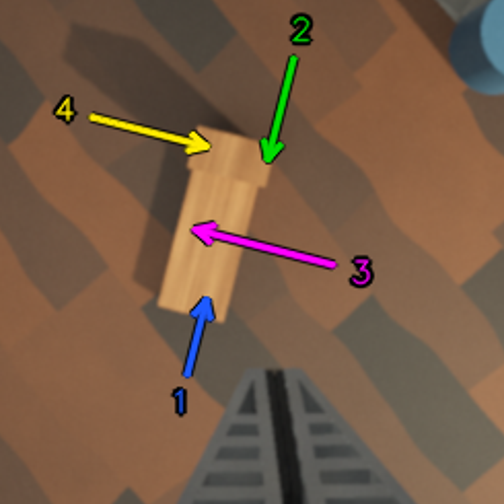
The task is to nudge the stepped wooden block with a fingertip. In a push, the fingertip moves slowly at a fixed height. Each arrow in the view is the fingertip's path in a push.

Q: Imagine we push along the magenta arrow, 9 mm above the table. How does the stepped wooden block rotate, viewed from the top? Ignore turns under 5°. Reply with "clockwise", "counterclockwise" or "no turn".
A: clockwise
